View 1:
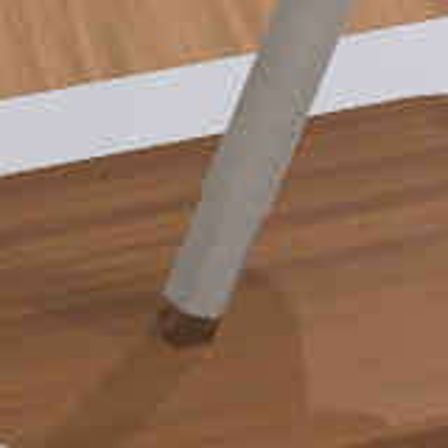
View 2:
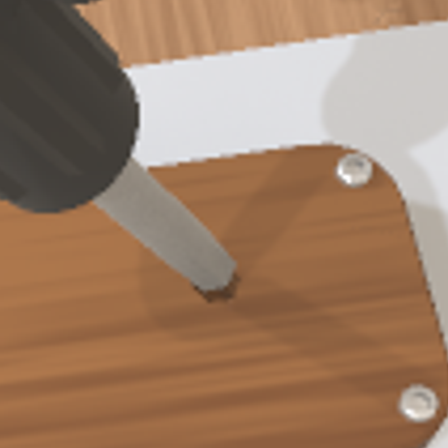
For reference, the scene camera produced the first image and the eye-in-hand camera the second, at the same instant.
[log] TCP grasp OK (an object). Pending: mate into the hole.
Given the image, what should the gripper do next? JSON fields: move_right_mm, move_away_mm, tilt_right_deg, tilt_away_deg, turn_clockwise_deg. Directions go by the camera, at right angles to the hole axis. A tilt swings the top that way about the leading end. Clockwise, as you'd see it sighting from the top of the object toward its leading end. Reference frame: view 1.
{"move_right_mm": -0.7, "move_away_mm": 0.2, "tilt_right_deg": -22, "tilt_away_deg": -17, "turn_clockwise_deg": -6}
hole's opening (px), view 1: [185, 325]
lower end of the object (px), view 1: [193, 305]
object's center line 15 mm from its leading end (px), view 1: [256, 149]
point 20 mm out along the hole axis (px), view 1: [179, 139]
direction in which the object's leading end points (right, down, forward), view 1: [-0.37, 0.89, 0.28]
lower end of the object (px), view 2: [213, 269]
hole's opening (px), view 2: [216, 281]
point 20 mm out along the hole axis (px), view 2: [242, 192]
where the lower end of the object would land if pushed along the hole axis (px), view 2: [210, 279]
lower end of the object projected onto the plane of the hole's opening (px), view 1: [193, 327]
